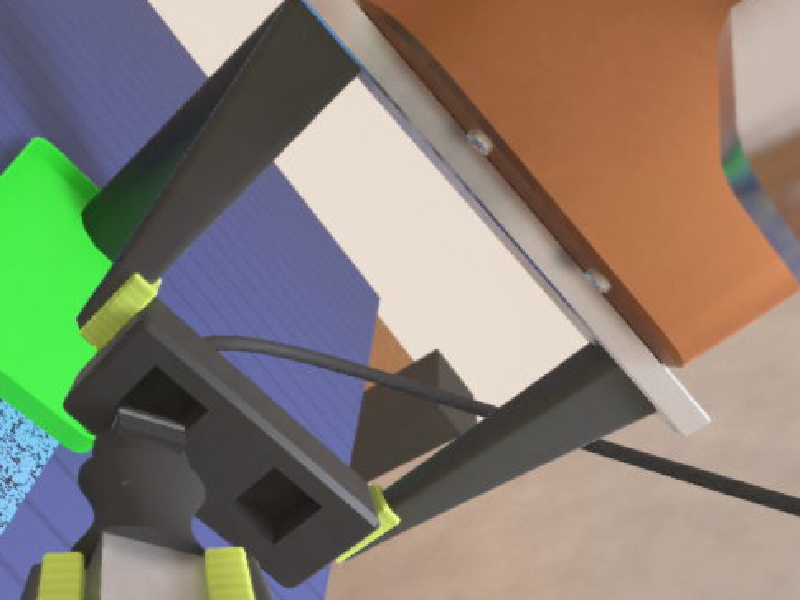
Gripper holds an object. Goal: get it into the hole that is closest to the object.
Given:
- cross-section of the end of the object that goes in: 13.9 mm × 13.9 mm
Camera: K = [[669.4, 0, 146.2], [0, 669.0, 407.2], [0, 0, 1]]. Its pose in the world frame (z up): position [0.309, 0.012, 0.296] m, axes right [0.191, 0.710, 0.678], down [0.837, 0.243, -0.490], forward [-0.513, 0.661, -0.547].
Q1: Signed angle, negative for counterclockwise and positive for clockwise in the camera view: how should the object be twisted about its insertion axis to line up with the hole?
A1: 20.8°
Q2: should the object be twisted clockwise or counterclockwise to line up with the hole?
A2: clockwise
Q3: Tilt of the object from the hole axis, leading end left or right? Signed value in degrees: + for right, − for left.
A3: -9.2
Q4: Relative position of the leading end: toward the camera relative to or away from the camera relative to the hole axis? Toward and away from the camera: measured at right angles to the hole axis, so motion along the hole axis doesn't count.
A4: Away
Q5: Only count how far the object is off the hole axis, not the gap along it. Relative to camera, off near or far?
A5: Far
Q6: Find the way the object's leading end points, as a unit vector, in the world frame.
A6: [-0.89, 0.41, -0.21]
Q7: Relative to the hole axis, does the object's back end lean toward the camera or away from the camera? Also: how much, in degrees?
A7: 4.1 deg away
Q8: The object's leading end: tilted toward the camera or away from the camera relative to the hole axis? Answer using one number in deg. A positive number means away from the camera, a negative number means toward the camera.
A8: -4.1
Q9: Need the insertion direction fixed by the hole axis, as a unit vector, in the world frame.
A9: [-0.81, 0.56, -0.19]
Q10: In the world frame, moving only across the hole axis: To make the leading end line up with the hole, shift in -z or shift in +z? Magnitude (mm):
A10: 5.4 mm +z
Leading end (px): [140, 428]
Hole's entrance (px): [158, 410]
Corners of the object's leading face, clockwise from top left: [127, 406], [166, 417], [152, 448], [114, 438]
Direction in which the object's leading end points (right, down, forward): [-0.02, -0.54, 0.84]
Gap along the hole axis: 1.1 mm
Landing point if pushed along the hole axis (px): [140, 426]
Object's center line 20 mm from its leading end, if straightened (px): [126, 478]
